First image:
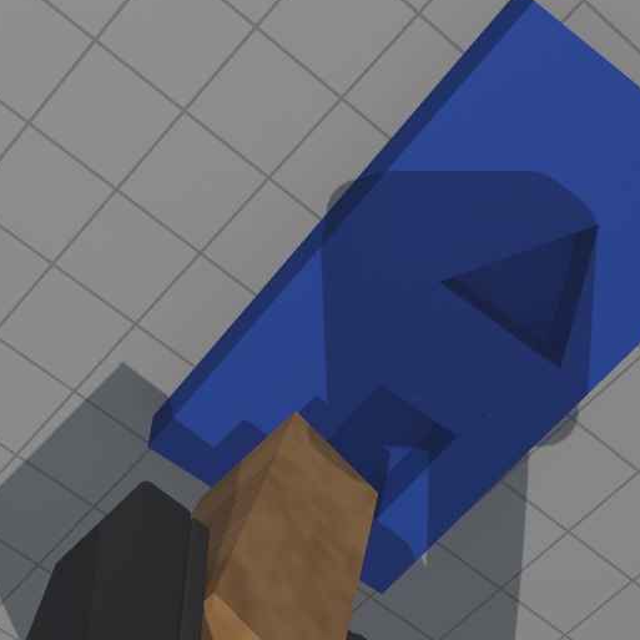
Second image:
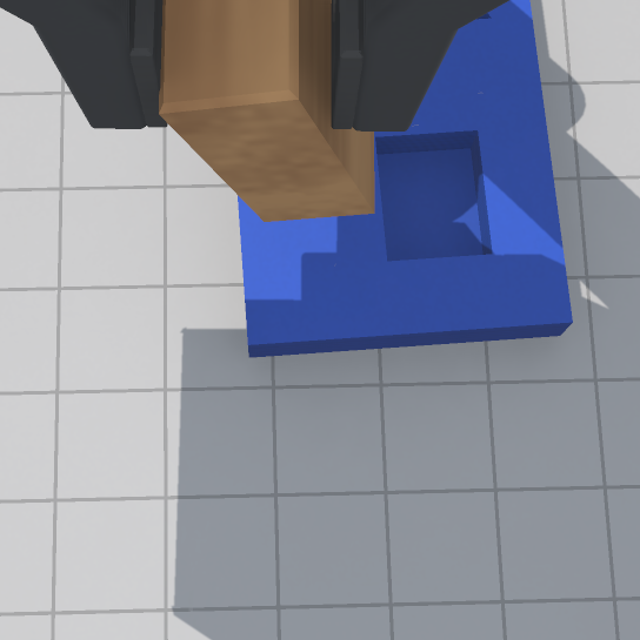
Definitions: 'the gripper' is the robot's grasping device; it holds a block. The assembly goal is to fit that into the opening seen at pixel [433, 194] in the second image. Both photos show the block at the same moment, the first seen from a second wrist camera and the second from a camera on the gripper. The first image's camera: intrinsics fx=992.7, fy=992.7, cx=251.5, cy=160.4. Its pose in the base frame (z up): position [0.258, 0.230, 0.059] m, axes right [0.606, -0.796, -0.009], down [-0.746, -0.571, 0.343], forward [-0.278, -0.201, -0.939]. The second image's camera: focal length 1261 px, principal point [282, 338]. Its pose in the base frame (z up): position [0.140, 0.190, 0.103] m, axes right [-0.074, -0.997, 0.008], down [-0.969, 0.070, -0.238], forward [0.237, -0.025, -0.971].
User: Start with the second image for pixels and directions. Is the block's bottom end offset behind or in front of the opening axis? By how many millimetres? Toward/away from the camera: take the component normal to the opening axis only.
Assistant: 5.6 mm in front

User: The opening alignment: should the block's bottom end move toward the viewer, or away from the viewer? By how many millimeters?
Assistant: 5.6 mm away

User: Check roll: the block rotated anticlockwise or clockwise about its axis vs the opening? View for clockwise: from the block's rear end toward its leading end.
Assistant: clockwise

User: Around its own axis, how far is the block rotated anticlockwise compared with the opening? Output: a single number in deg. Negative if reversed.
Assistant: -5

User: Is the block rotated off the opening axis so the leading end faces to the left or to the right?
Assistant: right

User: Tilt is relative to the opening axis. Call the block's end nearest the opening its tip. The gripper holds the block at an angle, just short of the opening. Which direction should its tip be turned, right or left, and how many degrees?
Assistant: Left, 15 degrees
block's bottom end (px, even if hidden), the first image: [288, 492]
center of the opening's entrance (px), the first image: [378, 453]
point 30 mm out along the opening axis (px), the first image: [407, 614]
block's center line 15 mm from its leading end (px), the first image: [260, 563]
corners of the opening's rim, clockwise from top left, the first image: [380, 383], [458, 436], [376, 518], [299, 469]
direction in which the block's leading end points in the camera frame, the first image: [0.23, -0.18, 0.95]
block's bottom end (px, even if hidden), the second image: [320, 151]
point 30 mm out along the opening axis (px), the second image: [465, 103]
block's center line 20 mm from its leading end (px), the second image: [275, 87]
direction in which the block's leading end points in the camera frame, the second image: [0.26, 0.20, 0.94]
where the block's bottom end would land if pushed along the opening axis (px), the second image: [314, 208]
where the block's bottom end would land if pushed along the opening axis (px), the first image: [284, 396]

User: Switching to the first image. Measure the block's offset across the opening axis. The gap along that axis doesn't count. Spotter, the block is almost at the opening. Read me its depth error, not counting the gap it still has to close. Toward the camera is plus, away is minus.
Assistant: +10.9 mm

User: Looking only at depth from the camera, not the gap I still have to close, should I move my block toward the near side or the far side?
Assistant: Toward the far side.
